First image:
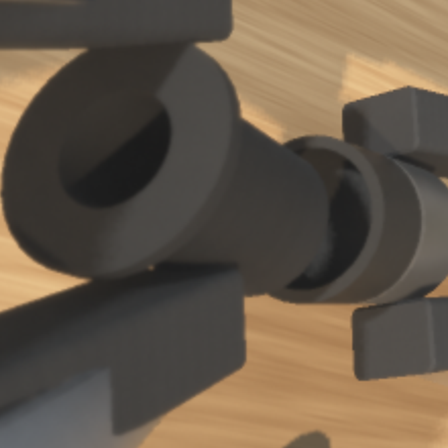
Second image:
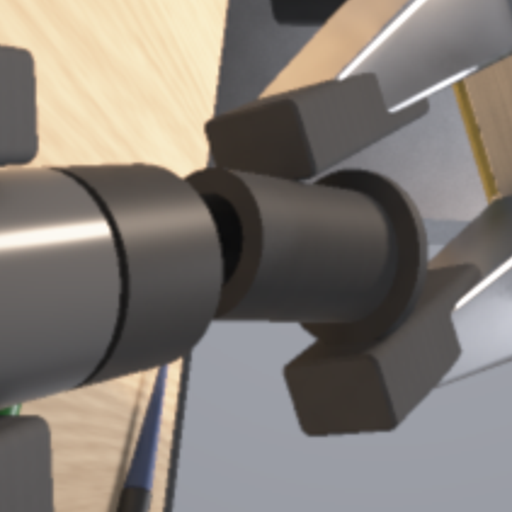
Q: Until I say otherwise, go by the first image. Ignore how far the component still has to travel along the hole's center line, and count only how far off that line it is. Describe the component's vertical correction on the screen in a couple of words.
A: Move it up
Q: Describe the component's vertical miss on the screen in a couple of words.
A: Too far down
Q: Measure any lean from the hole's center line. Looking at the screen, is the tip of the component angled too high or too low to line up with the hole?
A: Too low
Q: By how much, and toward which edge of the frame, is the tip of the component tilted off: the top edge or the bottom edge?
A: 9° toward the bottom edge
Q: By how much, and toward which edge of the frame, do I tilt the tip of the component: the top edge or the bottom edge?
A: 9° toward the top edge
